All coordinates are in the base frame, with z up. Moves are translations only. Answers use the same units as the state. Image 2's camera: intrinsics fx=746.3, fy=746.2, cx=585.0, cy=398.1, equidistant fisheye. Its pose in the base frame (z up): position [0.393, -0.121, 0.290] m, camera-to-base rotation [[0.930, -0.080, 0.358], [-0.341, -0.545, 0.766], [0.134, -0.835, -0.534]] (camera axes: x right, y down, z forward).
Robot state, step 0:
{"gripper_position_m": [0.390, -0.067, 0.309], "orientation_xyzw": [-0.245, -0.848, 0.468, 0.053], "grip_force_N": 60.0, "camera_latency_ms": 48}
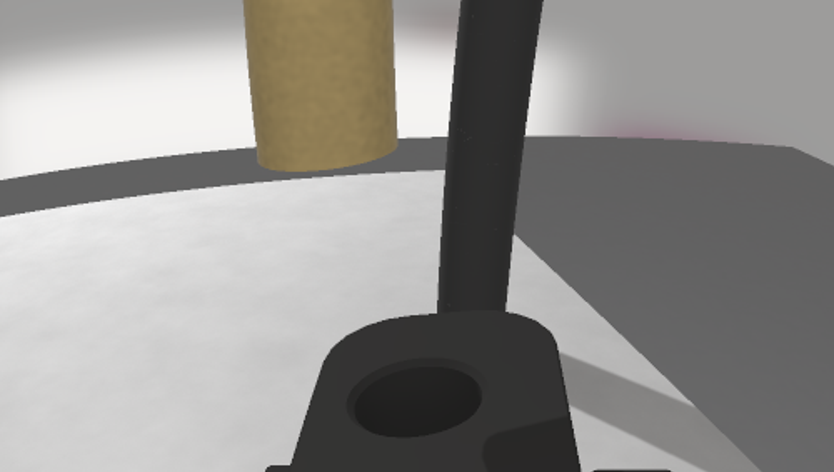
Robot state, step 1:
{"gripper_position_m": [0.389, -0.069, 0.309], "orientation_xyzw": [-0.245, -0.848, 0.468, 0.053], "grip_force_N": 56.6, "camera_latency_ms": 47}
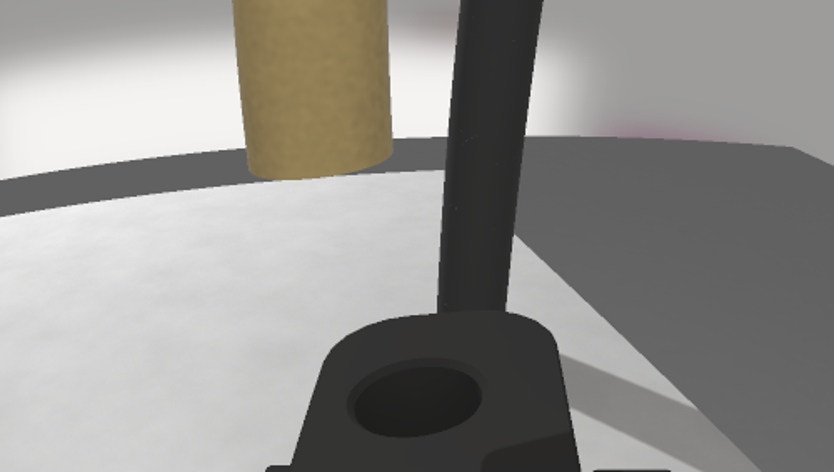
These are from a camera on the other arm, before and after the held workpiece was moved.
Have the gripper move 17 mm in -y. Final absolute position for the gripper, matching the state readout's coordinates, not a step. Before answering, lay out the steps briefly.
Now at [0.389, -0.069, 0.309]
Move by [0.000, -0.017, 0.000]
x: 0.389 + 0.000 = 0.389
y: -0.069 - 0.017 = -0.086
z: 0.309 + 0.000 = 0.309
Answer: [0.389, -0.086, 0.309]
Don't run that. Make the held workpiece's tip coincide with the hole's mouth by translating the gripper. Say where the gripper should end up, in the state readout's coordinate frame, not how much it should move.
[0.397, -0.071, 0.288]
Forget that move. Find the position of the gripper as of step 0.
[0.390, -0.067, 0.309]
